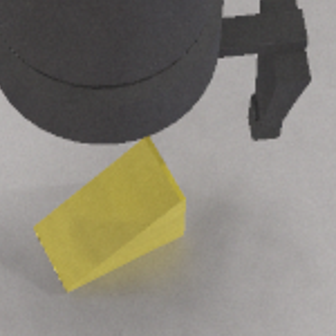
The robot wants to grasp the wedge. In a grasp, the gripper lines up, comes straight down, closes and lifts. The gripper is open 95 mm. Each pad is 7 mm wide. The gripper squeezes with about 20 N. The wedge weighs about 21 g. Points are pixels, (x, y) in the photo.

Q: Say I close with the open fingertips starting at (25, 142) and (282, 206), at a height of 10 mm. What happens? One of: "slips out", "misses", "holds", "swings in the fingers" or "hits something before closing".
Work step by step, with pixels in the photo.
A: Way in: clear.
The fingers overlap it by 24 mm from their tips.
They meet a corner or a slope.
That's too steep for friction to hold.
Answer: slips out
